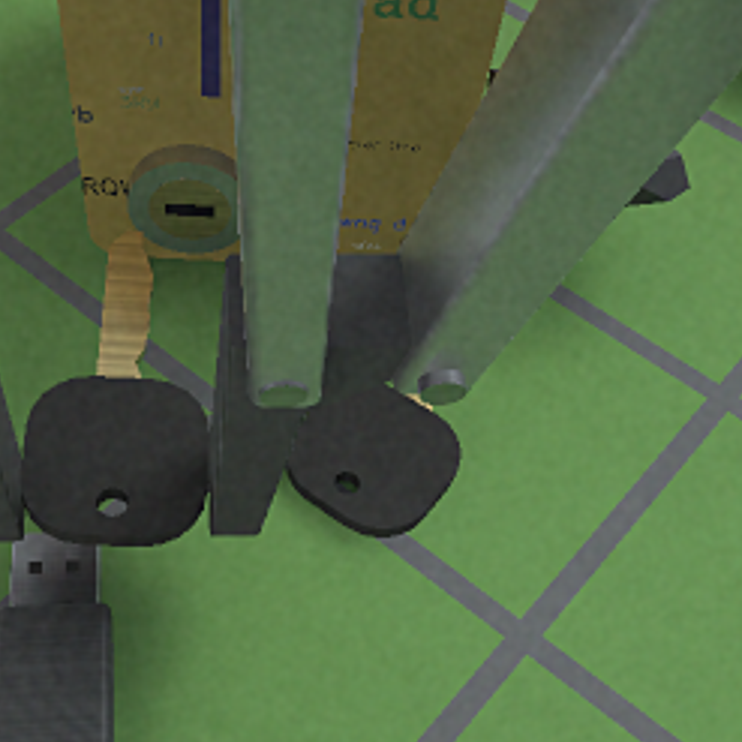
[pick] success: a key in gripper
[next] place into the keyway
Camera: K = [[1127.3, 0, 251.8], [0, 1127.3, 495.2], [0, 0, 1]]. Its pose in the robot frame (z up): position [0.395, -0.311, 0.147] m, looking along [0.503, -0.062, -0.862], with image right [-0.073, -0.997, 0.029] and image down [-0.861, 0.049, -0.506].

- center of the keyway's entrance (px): (189,210)
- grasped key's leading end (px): (134,235)
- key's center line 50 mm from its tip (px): (110,540)
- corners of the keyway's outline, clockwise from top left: (164,203), (214,205), (214,217), (165,214)
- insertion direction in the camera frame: [0.04, -0.86, 0.51]
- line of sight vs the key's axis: 48 degrees
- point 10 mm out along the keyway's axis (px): (184,258)
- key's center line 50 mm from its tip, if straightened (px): (96,535)
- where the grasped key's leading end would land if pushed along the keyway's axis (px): (142,177)
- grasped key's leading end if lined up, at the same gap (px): (184,266)
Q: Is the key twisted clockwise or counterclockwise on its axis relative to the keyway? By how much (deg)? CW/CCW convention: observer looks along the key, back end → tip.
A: clockwise, 2 degrees
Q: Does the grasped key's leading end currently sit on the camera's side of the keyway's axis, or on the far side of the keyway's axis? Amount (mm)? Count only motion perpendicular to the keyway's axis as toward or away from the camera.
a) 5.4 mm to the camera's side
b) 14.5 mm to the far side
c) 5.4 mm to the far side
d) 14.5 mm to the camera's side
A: a
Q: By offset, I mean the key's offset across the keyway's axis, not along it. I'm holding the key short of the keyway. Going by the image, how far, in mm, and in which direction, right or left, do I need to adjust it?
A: 7.7 mm, right
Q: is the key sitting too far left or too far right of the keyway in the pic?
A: too far left
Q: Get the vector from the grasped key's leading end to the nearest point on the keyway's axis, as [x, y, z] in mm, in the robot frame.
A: [-0.8, -7.0, -6.3]
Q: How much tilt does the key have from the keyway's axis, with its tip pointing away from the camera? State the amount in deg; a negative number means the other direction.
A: -1
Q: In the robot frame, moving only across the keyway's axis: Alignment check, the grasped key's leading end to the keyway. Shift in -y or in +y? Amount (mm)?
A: -y, 7.0 mm
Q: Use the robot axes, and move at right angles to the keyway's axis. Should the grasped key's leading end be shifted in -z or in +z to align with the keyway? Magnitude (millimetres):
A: -z, 6.3 mm
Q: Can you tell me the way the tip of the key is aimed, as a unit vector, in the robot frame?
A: [1.00, -0.08, 0.02]
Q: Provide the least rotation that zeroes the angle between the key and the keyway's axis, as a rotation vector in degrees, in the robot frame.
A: [0, 1, -2]
